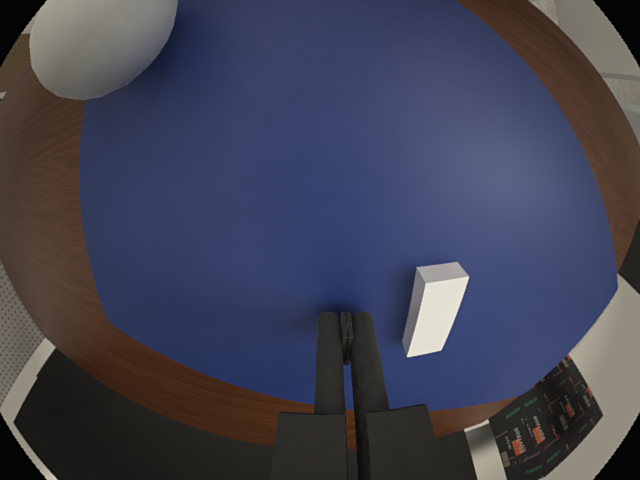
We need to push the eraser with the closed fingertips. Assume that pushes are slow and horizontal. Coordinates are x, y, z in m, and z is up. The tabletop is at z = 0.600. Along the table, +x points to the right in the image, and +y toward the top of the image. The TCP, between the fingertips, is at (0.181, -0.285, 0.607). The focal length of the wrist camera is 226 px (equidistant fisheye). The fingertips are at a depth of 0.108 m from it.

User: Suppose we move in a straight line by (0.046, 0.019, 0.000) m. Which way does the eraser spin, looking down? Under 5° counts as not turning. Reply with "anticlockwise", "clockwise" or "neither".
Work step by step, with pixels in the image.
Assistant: The push goes from (344, 327) to (438, 296).
In the image, it goes mostly right.
The center of mass is at (431, 315).
The push's line passes above the center of mass.
Pushing right, above the center of mass, turns it clockwise.
Answer: clockwise

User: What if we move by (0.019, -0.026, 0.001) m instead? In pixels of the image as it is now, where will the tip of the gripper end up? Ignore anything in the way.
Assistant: (373, 355)

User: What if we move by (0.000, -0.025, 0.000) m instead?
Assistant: (340, 354)

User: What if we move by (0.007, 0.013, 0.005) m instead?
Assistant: (361, 316)
